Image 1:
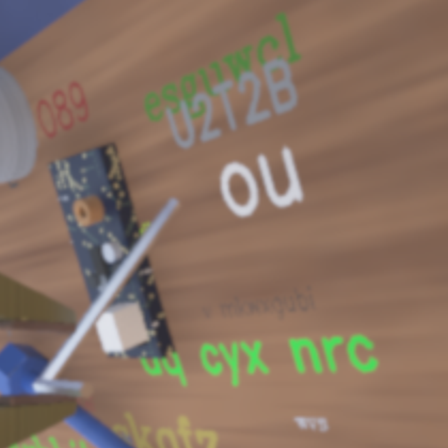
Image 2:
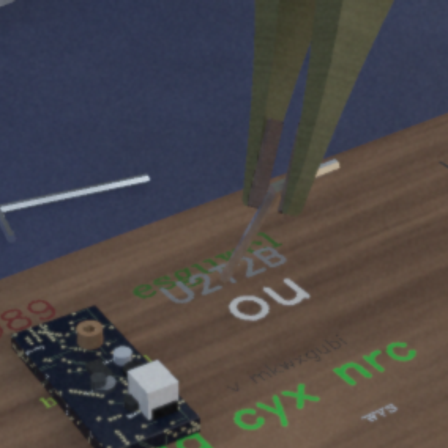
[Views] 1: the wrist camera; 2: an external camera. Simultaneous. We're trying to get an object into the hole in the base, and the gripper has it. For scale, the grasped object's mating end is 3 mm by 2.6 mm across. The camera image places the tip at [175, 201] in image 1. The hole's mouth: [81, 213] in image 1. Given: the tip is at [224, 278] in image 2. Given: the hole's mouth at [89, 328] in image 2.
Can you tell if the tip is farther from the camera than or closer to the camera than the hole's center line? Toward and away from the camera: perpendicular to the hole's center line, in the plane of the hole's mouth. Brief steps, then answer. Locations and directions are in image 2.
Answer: Image 2: tip at [224, 278], hole at [89, 328]
Image 1: tip at [175, 201], hole at [81, 213]
Let g be the gap along the axis, d the offset away from image 2's camera, and s the offset to the right in image 2
s ≈ 37.7 mm
In image 2 it looks 11.7 mm out along the axis: 0.8 g + 0.6 d - 0.04 s = 11.7
In image 1 it looks -20.5 mm out along the axis: 0.85 g - 0.28 d - 0.45 s = -20.5
Solving: g = 2.1 mm, d = 19.1 mm
Answer: Farther
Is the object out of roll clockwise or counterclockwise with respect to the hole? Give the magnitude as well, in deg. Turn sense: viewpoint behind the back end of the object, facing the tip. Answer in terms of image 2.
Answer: Can't tell exactly from this view: probably between 18° clockwise and 30° counterclockwise. A closer look or another angle would help.
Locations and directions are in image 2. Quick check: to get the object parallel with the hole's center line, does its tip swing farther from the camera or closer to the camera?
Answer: Closer
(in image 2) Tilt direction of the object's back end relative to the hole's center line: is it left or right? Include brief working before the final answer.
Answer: Tip at [224, 278]
50 mm back along its center line: [275, 190]
If it were straight, that would be at [226, 121]
The difference has a component of 44.1 px right
At about 3.94 px/mm, that's 44.1 / 3.94 = 11.2 mm
Its back end leans asin(11.2 / 50) = 13° that way, so its tip points left
Answer: Right
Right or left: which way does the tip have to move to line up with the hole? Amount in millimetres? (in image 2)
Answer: Left, 37.7 mm
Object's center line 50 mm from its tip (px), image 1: [47, 380]
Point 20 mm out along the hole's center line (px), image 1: [17, 234]
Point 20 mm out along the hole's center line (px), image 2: [85, 268]
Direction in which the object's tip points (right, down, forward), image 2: [-0.17, 0.38, 0.91]
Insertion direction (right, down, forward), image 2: [0.05, 0.78, 0.63]
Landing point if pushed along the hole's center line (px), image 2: [224, 284]
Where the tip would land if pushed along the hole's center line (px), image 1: [181, 199]
